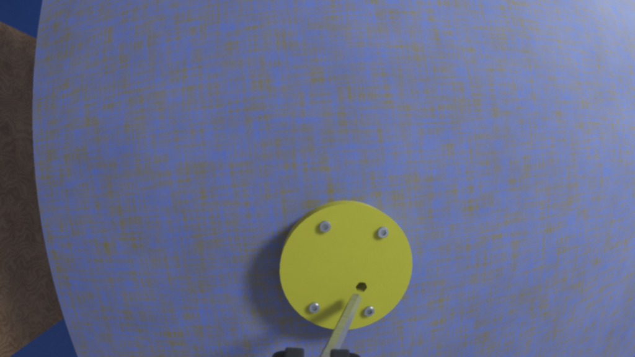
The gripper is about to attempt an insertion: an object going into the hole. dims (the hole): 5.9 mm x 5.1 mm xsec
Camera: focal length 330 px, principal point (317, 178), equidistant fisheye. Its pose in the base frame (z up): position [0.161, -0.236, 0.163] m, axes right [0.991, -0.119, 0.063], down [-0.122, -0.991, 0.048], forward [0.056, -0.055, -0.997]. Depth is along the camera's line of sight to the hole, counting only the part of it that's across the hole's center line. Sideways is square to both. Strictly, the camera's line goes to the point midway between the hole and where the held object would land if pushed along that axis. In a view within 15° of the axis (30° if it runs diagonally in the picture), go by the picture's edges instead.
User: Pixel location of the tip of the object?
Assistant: (356, 297)

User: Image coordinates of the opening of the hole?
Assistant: (361, 287)

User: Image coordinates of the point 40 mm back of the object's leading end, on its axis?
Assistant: (335, 341)

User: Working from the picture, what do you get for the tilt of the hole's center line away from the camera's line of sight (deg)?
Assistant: 24°

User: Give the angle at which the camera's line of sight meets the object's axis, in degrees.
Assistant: 27°

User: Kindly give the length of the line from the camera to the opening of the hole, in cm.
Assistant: 16.4 cm

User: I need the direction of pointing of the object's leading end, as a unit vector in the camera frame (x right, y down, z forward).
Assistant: [0.30, -0.08, 0.95]

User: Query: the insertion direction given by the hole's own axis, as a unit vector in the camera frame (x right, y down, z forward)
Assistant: [-0.06, -0.05, 1.00]

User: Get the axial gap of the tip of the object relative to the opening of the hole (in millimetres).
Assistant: 4.4 mm

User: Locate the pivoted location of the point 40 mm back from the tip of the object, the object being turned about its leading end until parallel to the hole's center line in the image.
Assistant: (374, 339)

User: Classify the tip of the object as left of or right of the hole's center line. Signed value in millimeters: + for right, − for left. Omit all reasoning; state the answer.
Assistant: -4.6

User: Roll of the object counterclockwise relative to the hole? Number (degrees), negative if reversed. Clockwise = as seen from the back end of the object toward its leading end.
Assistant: 5

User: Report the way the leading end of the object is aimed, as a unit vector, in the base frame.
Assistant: [0.36, 0.00, -0.93]

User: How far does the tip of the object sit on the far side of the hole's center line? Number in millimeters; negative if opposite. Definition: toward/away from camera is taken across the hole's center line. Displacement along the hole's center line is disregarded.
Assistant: 1.9

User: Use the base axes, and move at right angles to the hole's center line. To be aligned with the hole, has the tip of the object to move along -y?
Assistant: No

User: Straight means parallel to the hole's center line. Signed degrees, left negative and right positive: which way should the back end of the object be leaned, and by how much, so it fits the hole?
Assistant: +20°

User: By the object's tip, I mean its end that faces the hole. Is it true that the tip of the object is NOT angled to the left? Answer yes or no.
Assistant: yes
